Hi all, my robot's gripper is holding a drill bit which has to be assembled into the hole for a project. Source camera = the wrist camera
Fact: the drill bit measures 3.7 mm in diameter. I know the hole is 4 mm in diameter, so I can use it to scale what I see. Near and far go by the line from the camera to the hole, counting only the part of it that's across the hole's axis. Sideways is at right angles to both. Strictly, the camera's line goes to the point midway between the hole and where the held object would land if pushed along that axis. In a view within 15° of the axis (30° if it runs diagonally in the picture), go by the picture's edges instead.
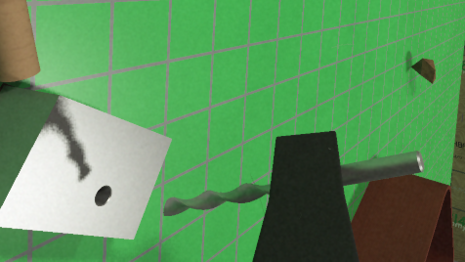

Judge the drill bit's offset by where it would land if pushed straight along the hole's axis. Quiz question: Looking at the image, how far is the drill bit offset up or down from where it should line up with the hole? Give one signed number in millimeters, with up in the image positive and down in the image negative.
+1.4 mm
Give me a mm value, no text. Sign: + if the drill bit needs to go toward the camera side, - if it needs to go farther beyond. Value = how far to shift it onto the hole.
2.0
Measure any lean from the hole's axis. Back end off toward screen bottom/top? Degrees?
Toward screen top, 18.9°
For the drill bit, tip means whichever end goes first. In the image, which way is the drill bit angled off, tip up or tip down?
Tip down
